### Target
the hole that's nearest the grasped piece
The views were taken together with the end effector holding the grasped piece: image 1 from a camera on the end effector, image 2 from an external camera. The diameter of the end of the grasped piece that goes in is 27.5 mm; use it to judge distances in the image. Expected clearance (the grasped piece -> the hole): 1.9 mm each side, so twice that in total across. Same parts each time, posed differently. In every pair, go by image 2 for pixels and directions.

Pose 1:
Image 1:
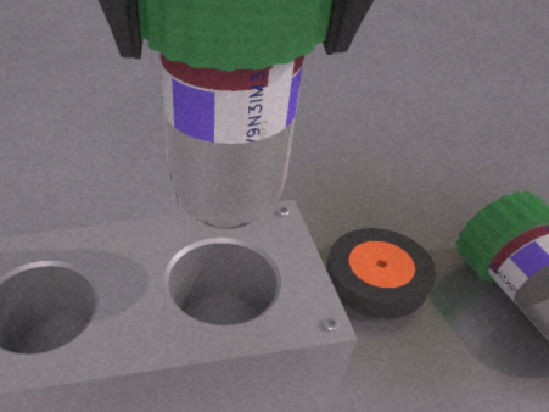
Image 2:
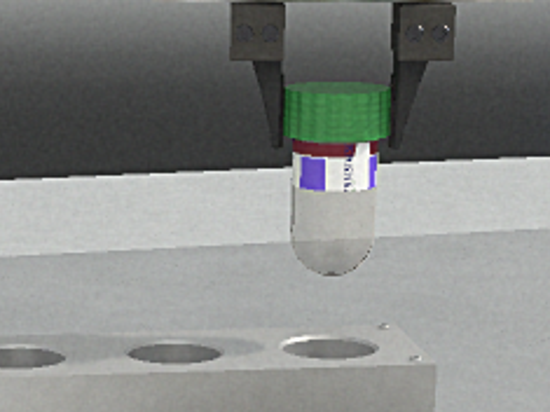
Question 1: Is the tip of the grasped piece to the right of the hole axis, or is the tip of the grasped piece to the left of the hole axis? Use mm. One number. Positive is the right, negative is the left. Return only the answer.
0.0

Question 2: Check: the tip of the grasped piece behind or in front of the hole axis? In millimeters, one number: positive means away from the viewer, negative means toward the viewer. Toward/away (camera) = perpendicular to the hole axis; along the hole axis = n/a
0.0

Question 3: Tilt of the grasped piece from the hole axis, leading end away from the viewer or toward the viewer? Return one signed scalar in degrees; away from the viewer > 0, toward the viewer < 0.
0

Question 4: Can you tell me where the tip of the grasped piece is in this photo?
[331, 274]

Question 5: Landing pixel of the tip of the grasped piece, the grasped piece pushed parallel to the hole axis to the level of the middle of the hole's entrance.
[328, 346]

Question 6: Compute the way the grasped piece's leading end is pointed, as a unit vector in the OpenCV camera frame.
[0.01, 0.94, 0.34]

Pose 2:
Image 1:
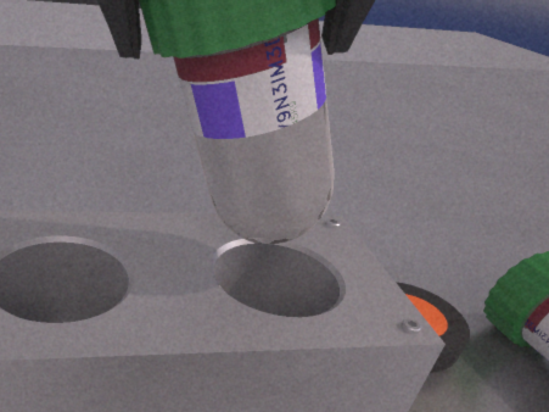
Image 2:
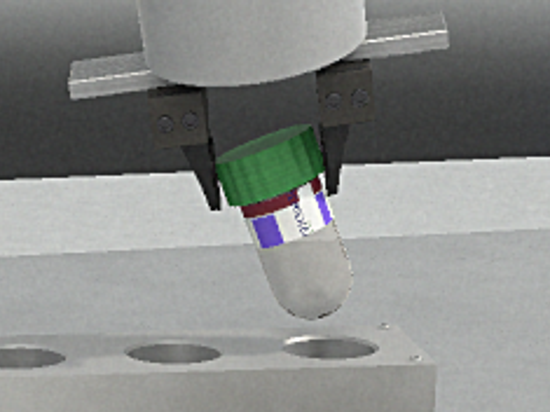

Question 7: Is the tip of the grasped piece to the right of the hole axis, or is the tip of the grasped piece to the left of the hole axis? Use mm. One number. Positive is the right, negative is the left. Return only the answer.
-1.7

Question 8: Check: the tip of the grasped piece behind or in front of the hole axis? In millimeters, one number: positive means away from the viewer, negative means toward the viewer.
1.2

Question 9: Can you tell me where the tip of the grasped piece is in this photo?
[324, 315]

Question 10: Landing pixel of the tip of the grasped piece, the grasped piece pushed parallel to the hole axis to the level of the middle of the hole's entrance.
[323, 346]

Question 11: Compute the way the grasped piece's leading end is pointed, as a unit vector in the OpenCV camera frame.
[0.37, 0.89, 0.28]

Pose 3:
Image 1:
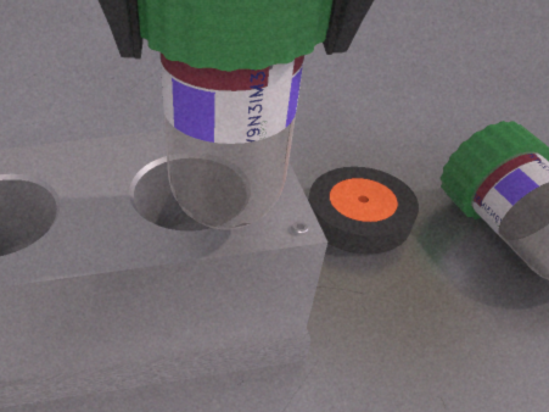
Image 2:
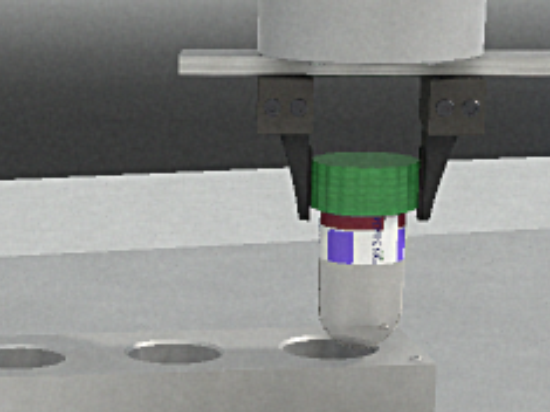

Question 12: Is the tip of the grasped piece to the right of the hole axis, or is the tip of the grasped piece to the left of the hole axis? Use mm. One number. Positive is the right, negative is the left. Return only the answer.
9.8

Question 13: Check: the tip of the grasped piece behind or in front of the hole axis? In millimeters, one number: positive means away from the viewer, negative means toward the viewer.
-14.3

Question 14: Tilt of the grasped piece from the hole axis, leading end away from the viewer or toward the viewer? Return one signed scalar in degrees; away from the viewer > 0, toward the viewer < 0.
0

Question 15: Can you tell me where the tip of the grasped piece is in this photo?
[358, 346]

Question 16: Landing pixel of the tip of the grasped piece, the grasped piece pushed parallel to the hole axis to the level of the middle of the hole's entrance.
[357, 358]

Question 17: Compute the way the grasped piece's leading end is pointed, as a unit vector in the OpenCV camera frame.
[0.01, 0.94, 0.34]

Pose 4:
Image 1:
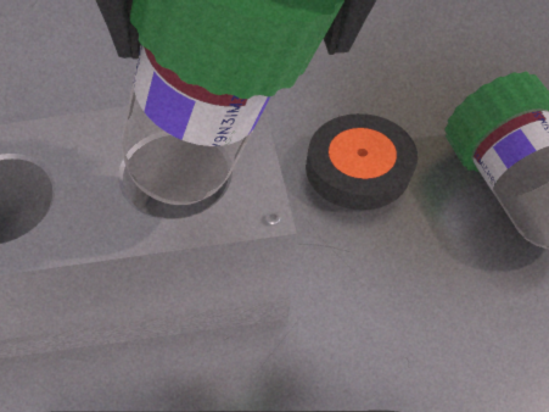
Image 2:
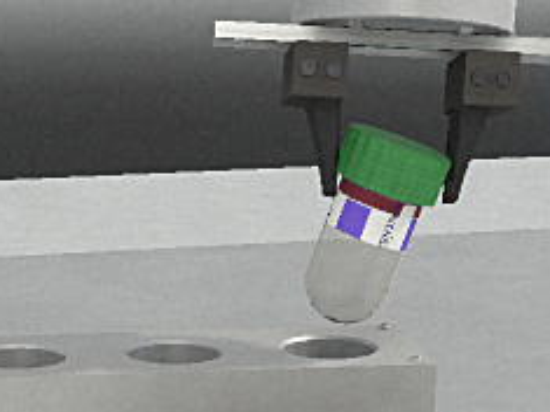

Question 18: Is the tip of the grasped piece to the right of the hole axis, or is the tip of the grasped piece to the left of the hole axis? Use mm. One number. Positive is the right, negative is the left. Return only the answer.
0.8

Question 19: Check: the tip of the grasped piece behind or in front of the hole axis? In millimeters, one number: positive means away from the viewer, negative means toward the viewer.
-13.5

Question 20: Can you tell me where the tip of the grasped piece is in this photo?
[332, 319]

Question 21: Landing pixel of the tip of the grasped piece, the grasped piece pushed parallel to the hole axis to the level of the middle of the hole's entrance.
[330, 356]

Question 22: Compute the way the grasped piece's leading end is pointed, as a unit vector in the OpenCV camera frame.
[-0.32, 0.88, 0.35]
